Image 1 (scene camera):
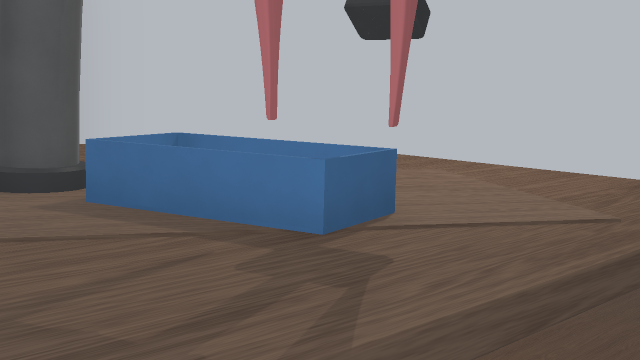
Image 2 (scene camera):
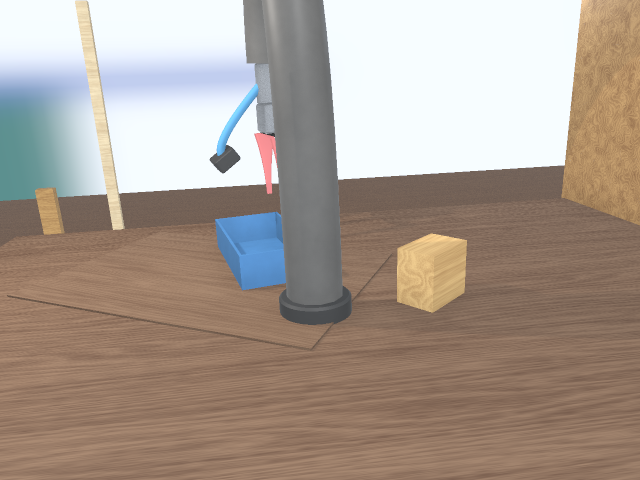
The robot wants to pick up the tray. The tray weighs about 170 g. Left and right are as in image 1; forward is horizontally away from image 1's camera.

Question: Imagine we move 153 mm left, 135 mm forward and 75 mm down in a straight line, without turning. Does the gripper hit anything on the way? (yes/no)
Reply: yes
